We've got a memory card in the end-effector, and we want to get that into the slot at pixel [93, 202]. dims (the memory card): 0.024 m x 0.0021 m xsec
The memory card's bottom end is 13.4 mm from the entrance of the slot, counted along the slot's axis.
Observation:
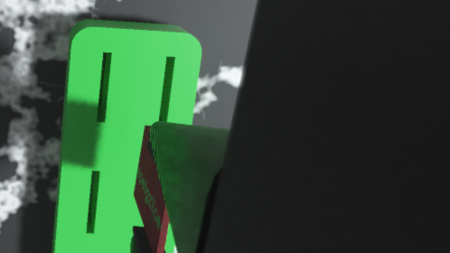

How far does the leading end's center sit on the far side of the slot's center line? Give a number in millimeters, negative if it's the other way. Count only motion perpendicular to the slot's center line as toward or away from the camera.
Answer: -18.4
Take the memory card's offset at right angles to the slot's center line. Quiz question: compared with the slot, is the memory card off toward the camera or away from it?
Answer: Toward it
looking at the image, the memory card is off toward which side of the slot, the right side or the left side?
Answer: the right side
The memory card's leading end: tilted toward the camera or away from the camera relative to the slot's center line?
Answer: Away
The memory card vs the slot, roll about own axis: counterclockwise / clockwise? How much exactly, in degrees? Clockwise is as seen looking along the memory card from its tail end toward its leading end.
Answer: Clockwise, 3 degrees
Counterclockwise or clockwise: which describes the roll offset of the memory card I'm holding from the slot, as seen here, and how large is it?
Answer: Clockwise, 3°.
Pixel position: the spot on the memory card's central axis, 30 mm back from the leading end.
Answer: (164, 213)
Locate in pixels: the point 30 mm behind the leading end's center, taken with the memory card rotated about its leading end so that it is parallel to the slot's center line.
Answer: (165, 215)
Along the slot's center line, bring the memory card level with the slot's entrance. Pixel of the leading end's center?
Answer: (134, 142)
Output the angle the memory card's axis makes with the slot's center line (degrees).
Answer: 2 degrees
